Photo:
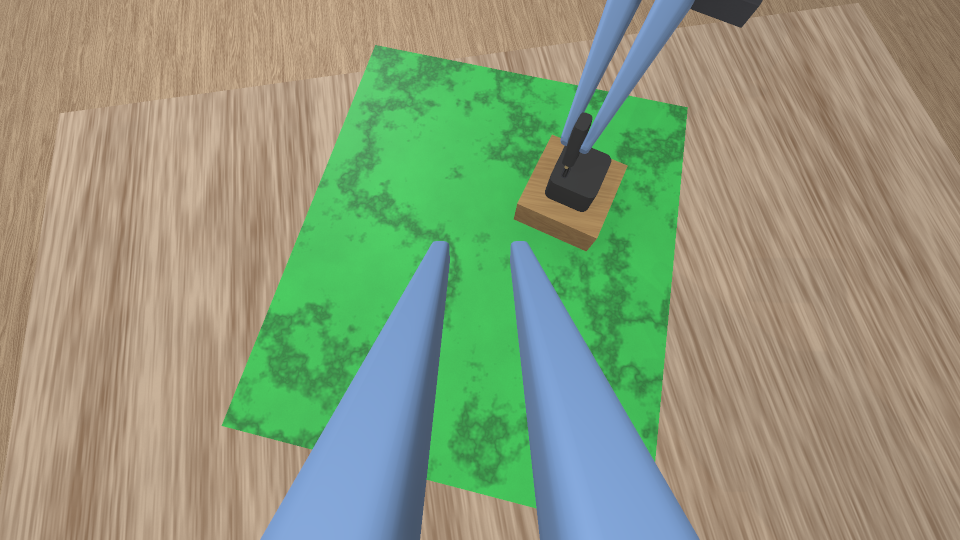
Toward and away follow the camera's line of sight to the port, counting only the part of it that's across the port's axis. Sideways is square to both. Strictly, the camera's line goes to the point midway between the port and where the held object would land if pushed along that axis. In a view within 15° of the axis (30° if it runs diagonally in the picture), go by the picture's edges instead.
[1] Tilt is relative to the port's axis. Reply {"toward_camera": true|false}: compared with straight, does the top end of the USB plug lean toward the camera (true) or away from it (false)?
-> {"toward_camera": true}
